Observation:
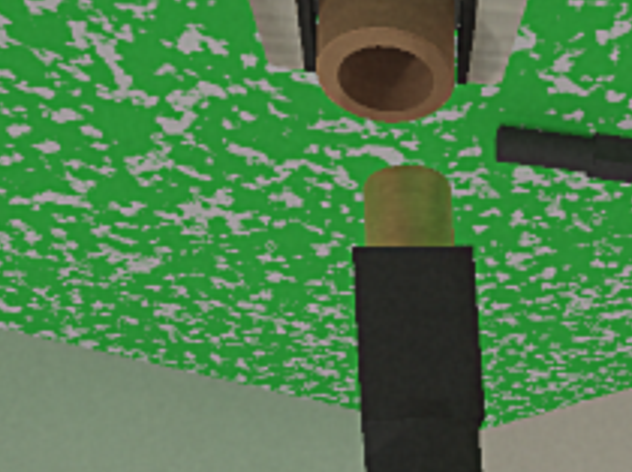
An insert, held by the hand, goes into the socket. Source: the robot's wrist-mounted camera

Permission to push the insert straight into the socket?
No. Tilt the insert's back end 4 degrees to the left and 6 degrees nearer to the camera, pivoting on its tip. Shift the insert 3 mm to the left and 3 mm nearer to the camera. Then guide it straight in.
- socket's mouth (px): x=386, y=80
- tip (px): x=406, y=185
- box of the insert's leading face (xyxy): [365, 164, 448, 204]
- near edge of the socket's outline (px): x=386, y=46
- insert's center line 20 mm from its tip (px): x=414, y=314
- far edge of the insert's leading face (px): x=405, y=204
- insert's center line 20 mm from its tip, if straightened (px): x=405, y=308
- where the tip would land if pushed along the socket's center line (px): x=408, y=96
